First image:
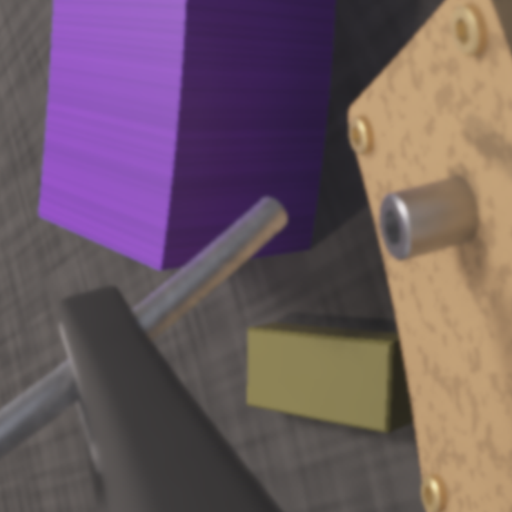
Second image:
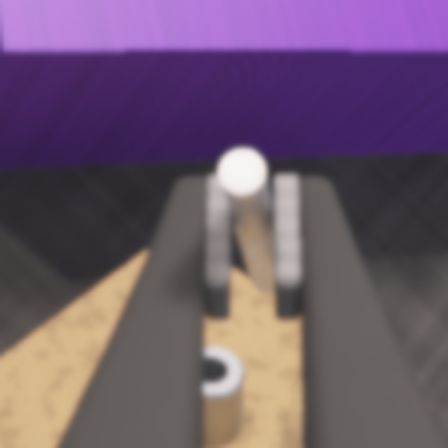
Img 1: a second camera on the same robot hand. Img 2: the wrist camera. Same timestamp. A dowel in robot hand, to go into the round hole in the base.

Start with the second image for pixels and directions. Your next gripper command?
Swing the dowel's tail end 5° right and 31° away from the camera, pivoting on its tip. Move the dowel 6 mm left and 1 mm towards the camera. Then slide it straight in.
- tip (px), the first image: (273,212)
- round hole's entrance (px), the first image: (392,228)
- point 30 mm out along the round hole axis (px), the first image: (172,280)
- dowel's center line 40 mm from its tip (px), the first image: (13,424)
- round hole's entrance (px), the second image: (211,370)
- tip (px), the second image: (268,277)
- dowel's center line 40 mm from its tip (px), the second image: (245,184)
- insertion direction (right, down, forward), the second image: [-0.04, 0.70, 0.71]
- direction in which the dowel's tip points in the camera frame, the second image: [0.06, 0.24, 0.97]
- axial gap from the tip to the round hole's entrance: 17 mm
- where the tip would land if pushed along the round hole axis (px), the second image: (261,368)
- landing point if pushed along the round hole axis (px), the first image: (396,182)
